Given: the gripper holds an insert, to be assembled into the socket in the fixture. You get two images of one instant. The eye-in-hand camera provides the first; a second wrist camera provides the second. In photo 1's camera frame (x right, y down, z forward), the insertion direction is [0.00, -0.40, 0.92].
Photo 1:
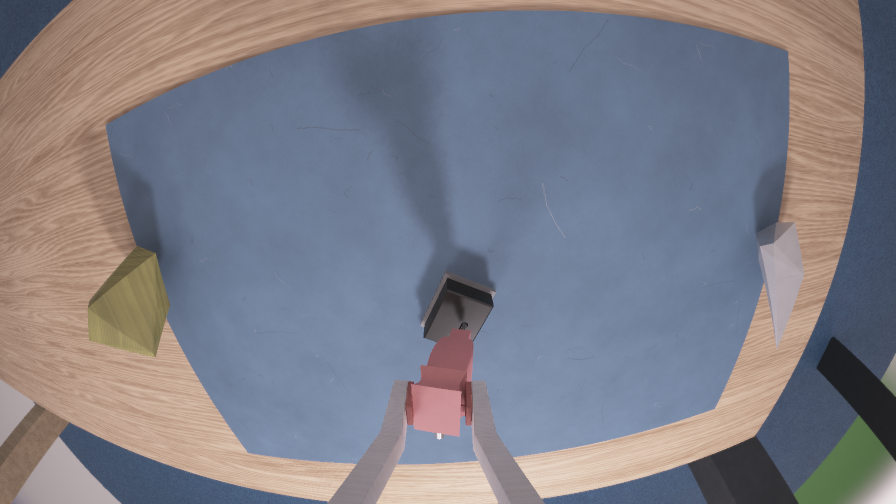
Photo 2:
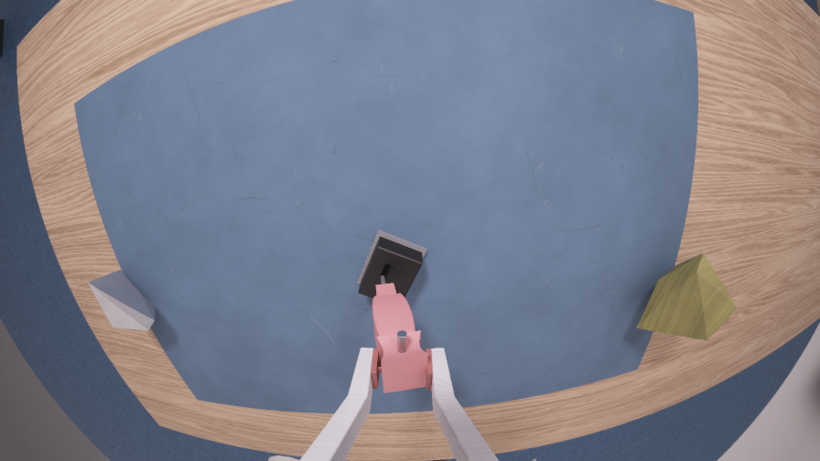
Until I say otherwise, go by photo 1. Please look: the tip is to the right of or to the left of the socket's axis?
Right
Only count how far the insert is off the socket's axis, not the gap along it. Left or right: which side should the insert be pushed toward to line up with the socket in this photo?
left
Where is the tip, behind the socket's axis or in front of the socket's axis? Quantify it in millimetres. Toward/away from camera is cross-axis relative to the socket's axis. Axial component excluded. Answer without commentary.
3.6 mm in front
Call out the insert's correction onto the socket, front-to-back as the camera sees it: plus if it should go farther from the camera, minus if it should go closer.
+3.6 mm
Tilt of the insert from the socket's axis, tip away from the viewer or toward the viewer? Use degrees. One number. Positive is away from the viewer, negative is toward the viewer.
7
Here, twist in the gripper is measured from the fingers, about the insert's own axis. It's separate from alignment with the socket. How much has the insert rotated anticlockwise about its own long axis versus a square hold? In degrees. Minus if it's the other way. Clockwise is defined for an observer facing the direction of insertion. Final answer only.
-1
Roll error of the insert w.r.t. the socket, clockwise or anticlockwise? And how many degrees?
23° anticlockwise
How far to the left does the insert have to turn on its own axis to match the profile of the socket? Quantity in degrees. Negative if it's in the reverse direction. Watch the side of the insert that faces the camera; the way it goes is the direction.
-23
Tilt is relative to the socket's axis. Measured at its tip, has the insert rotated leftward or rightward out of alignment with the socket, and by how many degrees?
Rightward, 11°
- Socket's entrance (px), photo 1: (461, 330)
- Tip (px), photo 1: (464, 330)
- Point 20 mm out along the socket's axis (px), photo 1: (462, 351)
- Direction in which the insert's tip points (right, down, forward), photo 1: [0.21, -0.30, 0.93]
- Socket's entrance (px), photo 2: (385, 272)
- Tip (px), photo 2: (382, 282)
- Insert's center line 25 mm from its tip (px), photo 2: (389, 310)
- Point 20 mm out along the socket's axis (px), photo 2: (382, 290)
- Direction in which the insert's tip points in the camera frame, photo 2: [-0.21, -0.48, 0.85]
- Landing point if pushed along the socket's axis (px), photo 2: (383, 277)
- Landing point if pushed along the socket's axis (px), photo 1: (463, 325)
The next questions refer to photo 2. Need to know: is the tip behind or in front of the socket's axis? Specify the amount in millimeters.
3.9 mm behind
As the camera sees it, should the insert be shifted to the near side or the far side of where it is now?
the near side
